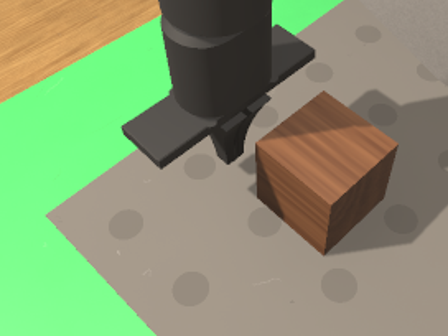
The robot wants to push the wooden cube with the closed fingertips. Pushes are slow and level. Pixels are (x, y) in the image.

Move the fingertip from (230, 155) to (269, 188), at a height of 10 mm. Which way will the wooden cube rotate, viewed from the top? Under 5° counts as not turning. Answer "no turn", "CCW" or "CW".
CCW
